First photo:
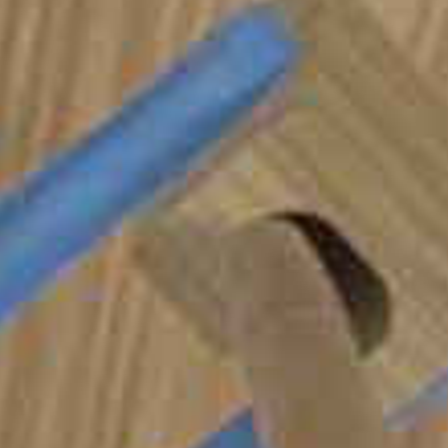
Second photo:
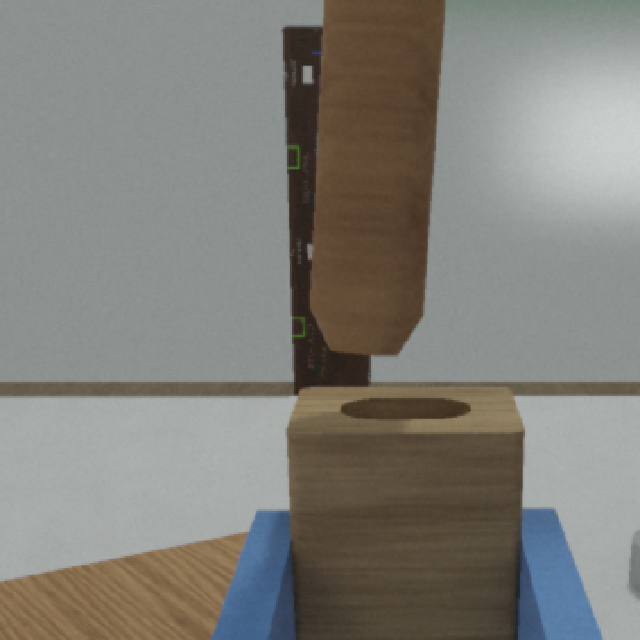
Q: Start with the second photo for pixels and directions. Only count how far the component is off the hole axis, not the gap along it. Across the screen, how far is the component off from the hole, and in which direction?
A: 4.1 mm to the left
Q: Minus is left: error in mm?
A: -4.1 mm
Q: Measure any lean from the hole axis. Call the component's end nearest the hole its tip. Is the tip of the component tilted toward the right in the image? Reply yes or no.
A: no
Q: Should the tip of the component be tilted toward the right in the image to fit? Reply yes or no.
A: yes
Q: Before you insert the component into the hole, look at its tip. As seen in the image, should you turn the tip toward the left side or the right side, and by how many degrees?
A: The right side, 4 degrees
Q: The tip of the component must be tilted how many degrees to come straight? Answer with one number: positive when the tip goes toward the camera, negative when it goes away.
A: -7°
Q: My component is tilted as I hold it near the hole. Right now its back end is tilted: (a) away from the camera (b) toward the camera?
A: a
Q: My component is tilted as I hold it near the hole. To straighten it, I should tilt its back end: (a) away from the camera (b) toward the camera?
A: b
